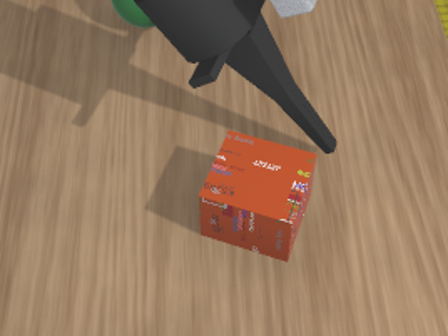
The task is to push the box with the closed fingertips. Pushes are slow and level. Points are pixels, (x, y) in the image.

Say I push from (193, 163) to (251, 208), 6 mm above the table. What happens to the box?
It slides along with almost no turn.
